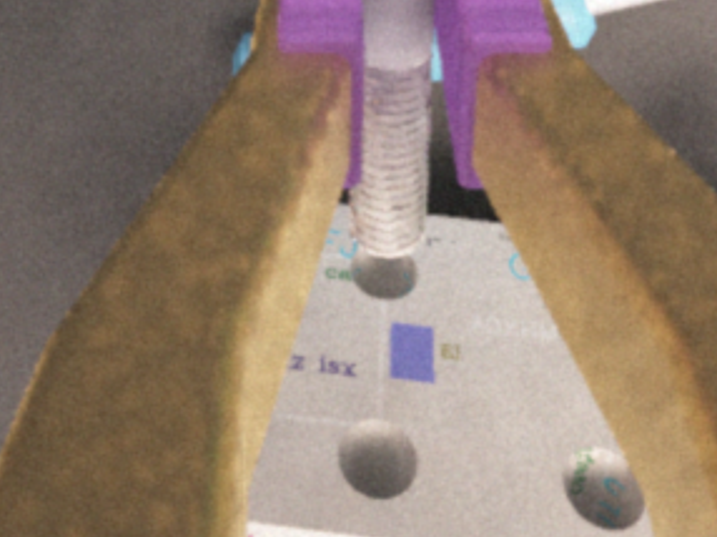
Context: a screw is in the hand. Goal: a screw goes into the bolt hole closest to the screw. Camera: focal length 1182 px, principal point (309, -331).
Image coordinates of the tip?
(387, 228)
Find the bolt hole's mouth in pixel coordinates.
(377, 458)
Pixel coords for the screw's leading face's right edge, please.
(424, 233)
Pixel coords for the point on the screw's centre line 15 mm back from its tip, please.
(390, 109)
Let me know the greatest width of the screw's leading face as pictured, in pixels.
74 px
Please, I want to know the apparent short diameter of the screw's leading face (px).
57 px
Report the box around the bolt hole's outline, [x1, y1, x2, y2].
[337, 419, 417, 499]
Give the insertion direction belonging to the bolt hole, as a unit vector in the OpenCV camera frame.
[-0.07, 0.93, 0.37]
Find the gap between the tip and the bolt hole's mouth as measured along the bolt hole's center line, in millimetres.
33.3 mm
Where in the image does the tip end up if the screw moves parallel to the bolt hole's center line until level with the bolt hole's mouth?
(359, 449)
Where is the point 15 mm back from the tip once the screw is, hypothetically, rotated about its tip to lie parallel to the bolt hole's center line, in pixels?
(401, 114)
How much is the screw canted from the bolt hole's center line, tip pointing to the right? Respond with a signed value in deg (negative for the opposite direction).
4
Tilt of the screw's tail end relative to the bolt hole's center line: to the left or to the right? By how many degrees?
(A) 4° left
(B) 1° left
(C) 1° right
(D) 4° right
A
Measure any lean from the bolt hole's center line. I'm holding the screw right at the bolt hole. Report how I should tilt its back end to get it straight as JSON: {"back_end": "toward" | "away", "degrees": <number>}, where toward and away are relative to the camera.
{"back_end": "toward", "degrees": 2}
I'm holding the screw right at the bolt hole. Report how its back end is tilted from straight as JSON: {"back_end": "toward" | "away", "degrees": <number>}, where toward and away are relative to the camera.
{"back_end": "away", "degrees": 2}
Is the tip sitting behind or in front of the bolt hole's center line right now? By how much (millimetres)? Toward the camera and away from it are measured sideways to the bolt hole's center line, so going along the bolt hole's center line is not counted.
Behind, 0.6 mm
